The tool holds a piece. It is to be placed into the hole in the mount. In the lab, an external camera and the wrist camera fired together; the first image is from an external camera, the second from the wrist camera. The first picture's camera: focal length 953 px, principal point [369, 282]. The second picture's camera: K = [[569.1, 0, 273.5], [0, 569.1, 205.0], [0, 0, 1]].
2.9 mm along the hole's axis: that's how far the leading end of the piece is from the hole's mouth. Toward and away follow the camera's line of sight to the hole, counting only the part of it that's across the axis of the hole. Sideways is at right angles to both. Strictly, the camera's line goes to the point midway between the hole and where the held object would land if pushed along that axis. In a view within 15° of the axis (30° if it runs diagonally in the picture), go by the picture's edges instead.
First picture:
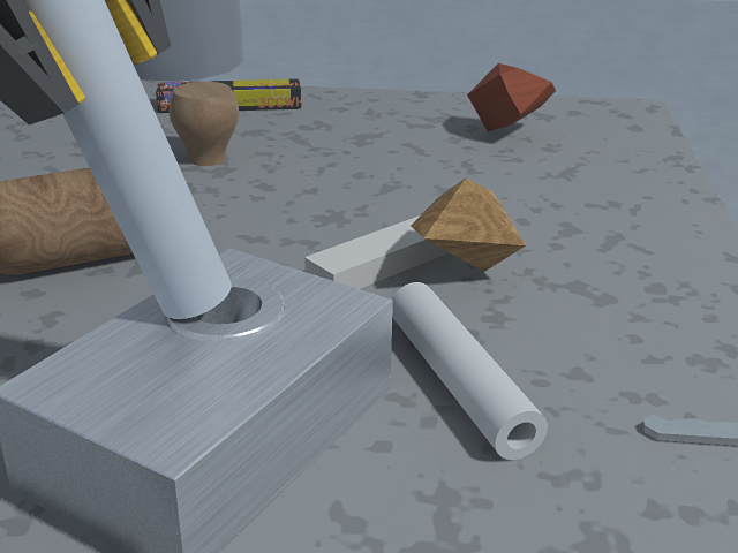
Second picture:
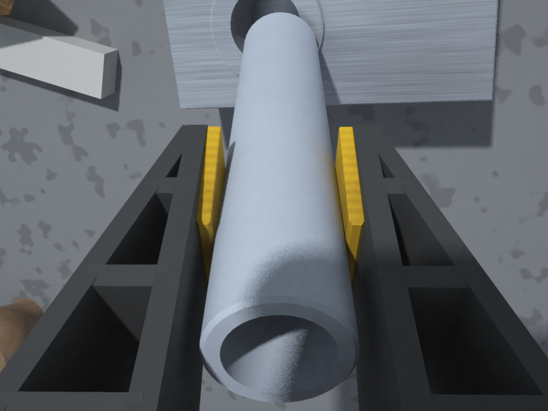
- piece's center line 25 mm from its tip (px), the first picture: [156, 212]
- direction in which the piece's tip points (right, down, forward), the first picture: [0.28, 0.80, 0.53]
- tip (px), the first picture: [196, 296]
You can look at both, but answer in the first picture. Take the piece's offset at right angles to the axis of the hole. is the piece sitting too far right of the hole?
no
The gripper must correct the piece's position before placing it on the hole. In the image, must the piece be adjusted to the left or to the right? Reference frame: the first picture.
To the right
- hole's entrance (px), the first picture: [225, 304]
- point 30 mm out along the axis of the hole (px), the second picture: [226, 46]
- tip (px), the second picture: [280, 49]
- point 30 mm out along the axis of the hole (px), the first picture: [217, 195]
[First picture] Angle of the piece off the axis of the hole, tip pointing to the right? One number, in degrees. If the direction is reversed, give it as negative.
18
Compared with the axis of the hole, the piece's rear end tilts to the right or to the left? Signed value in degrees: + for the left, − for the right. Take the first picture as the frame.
18
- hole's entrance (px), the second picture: [265, 26]
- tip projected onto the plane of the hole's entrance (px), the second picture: [283, 47]
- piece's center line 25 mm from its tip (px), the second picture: [280, 91]
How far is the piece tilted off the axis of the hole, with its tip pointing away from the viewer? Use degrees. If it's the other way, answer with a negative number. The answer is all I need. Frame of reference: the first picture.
1
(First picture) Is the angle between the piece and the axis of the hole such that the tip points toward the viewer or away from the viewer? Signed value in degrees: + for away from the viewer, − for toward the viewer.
1
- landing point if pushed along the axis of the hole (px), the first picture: [197, 306]
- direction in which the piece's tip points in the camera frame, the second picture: [0.01, -0.58, 0.81]
